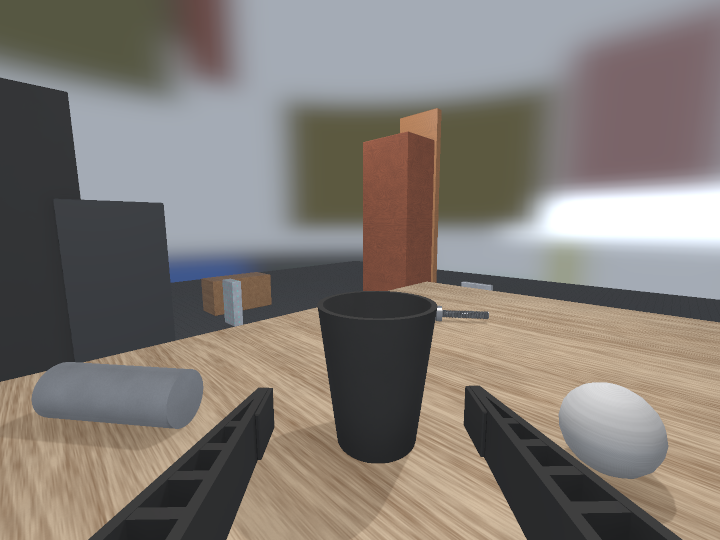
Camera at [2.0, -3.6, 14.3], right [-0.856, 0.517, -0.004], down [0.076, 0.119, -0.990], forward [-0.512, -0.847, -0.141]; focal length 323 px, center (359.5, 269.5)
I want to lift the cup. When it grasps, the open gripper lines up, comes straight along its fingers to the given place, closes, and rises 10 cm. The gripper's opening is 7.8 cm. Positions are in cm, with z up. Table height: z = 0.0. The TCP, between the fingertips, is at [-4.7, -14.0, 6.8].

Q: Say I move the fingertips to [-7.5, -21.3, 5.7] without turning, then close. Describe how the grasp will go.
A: A finger hits the cup on the way in.
